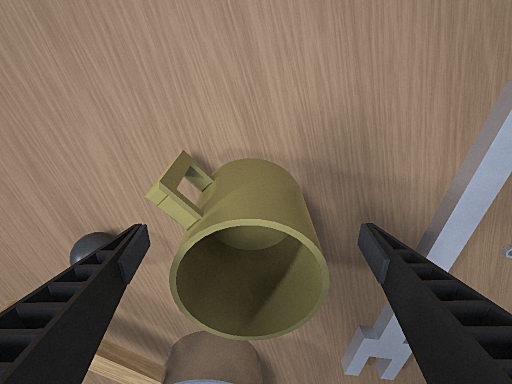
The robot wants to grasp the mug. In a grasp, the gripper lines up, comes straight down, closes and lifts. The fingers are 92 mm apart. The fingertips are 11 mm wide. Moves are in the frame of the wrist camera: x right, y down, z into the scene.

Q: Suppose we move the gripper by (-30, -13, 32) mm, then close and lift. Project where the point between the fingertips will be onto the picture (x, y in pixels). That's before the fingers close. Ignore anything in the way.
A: (199, 201)

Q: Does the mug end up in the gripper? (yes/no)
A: no
